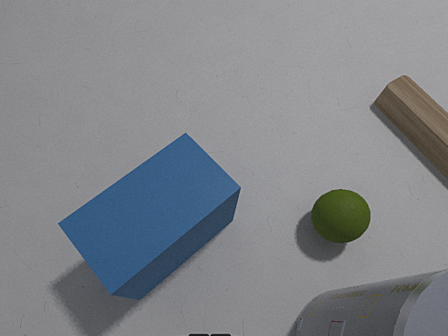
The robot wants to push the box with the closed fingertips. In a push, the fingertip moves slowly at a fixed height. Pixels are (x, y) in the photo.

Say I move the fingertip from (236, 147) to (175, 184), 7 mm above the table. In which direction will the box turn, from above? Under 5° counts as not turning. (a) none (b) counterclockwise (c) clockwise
b
